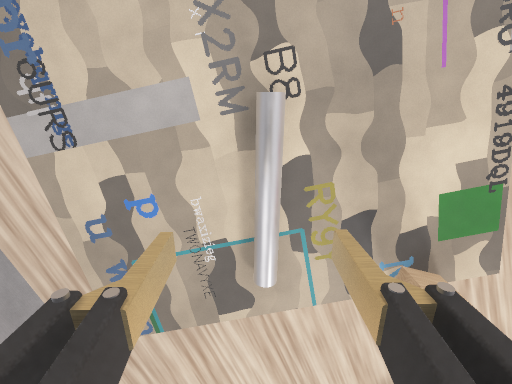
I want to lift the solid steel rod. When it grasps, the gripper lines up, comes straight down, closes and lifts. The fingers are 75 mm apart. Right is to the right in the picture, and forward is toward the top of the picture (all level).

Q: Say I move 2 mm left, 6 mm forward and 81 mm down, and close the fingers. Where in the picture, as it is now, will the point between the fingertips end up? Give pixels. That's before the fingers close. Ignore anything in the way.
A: (250, 183)

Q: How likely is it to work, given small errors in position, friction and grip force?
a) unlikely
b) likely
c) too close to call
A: b
